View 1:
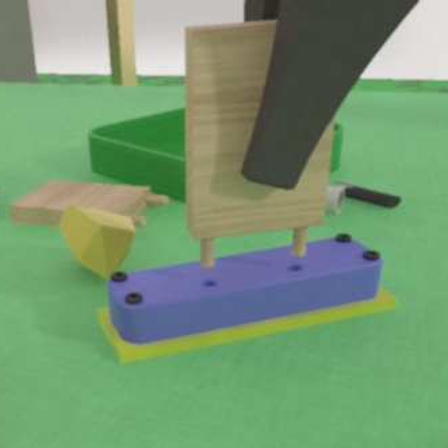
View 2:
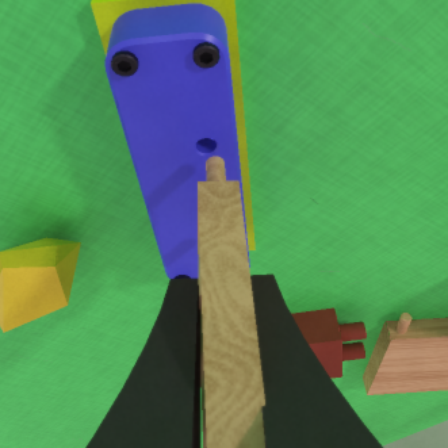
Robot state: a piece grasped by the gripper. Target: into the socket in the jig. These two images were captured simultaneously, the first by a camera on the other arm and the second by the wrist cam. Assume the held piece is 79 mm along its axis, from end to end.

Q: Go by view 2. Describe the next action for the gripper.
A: Roll the piece 7 degrees counterclockwise, as seen from its tail end. Then slide it straight in.
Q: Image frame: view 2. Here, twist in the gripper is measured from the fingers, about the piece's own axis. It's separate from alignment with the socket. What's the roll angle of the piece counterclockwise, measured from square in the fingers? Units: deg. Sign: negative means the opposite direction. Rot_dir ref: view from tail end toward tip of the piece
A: -3
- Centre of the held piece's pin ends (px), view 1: (252, 260)
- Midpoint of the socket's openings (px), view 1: (252, 274)
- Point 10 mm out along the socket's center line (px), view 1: (253, 249)
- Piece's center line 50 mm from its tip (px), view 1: (259, 120)
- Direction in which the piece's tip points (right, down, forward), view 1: [0.05, 0.85, 0.53]
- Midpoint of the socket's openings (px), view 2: (212, 188)
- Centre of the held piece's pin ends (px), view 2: (213, 203)
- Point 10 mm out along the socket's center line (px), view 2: (214, 214)
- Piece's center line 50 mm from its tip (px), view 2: (225, 377)
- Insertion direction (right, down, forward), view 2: [-0.06, -0.66, 0.75]
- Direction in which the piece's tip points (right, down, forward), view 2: [-0.07, -0.66, 0.75]
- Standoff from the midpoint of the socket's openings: 6 mm
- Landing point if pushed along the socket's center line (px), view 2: (213, 188)
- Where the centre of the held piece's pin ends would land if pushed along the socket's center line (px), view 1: (252, 274)
